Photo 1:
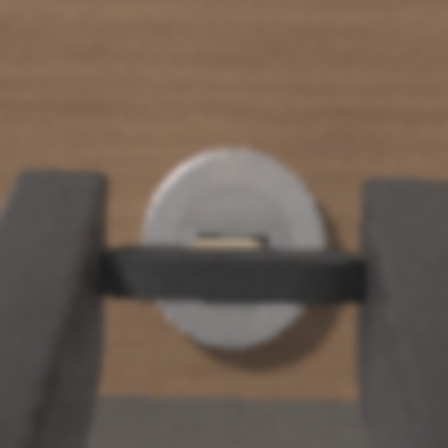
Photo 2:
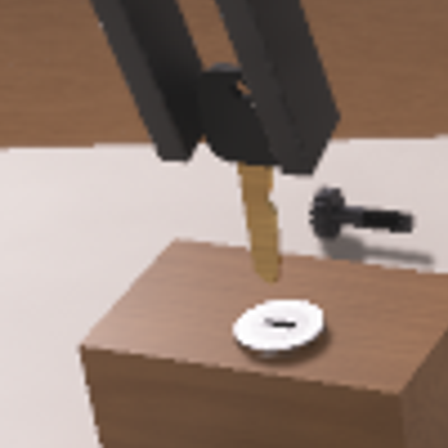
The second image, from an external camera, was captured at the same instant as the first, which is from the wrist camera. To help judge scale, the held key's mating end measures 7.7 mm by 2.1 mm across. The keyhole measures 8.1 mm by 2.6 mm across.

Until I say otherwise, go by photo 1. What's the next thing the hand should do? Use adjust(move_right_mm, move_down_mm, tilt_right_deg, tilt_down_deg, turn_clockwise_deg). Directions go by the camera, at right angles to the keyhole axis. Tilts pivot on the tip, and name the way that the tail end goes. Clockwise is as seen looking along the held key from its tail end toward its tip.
adjust(0.0, 0.1, 0, 0, 0)
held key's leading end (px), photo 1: (233, 249)
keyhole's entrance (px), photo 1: (233, 246)
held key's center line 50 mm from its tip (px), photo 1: (232, 281)
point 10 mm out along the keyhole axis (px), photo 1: (233, 250)
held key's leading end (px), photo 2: (273, 281)
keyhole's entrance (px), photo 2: (279, 324)
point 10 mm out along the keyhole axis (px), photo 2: (273, 284)
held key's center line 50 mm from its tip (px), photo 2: (239, 70)
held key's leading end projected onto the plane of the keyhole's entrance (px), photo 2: (279, 323)
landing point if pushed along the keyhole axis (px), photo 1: (233, 245)
